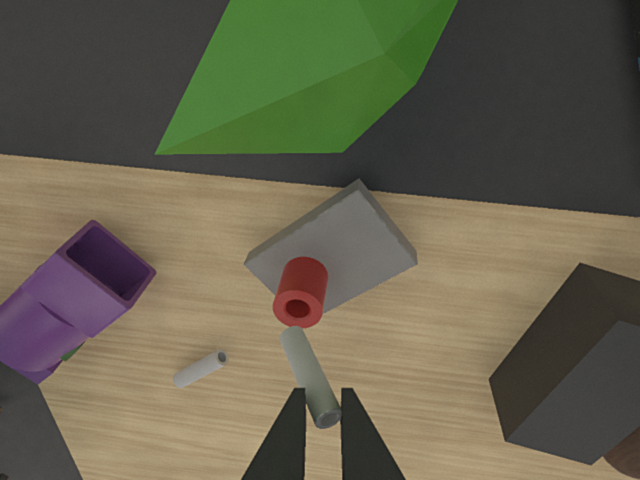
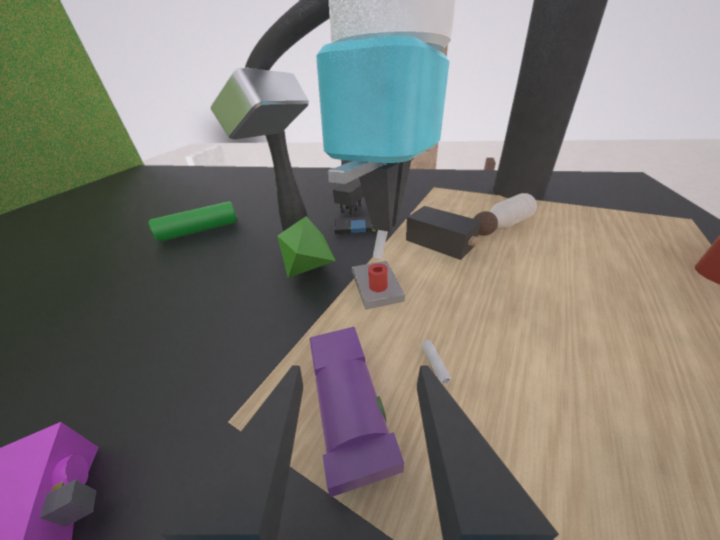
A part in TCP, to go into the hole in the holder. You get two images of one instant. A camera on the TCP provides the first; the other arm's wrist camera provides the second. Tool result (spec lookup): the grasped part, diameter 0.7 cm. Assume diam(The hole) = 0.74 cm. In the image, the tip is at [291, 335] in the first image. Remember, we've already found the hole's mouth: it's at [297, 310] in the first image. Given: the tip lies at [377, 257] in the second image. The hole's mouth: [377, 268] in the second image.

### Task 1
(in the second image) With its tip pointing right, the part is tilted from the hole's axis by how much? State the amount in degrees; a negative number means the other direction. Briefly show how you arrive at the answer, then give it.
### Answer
Tip at [377, 257]
10 mm back along its center line: [380, 244]
If it were straight, that would be at [377, 245]
The difference has a component of 3.1 px right
At about 1.39 px/mm, that's 3.1 / 1.39 = 2.2 mm
Its back end leans asin(2.2 / 10) = 13° that way, so its tip points left
So: -13
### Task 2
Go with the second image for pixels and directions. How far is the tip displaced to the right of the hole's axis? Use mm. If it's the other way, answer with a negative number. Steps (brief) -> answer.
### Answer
Tip at [377, 257], hole at [377, 268]
Gap along the axis ≈ 10.5 mm
Pushed straight in, it lands at [377, 268]
Its miss has a component of 0.0 px left
Scale that way ≈ 1.32 px/mm
Offset = 0.0 / 1.32 = 0.0 mm
So: 0.0
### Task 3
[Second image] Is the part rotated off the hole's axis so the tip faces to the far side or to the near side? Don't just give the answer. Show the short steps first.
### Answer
If it were straight, the part would be seen about 56° from end-on
It's seen about 81° from end-on
Its back end leans 81 - 56 = 25° to the far side, so its tip points to the near side
So: Near side
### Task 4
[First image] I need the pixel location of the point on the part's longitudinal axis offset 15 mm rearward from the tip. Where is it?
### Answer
[310, 377]
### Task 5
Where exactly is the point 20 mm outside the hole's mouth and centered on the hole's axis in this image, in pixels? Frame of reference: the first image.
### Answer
[284, 362]
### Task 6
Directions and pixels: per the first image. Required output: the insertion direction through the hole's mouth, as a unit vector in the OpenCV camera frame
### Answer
[0.11, -0.54, 0.83]
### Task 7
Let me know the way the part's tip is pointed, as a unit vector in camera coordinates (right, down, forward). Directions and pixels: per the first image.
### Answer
[-0.37, -0.53, 0.76]
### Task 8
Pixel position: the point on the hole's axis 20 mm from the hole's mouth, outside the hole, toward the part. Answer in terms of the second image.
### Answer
[377, 246]
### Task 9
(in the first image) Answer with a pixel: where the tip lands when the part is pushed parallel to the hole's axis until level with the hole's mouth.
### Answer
[297, 309]
